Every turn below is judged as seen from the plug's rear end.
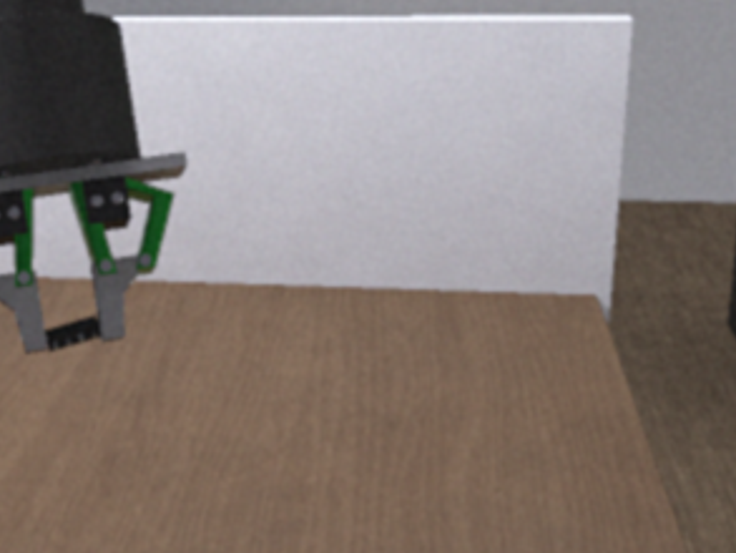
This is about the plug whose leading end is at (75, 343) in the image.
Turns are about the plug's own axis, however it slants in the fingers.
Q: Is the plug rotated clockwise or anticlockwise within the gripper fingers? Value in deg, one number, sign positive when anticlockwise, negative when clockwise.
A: -8

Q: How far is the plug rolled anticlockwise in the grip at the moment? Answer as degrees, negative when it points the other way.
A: -8
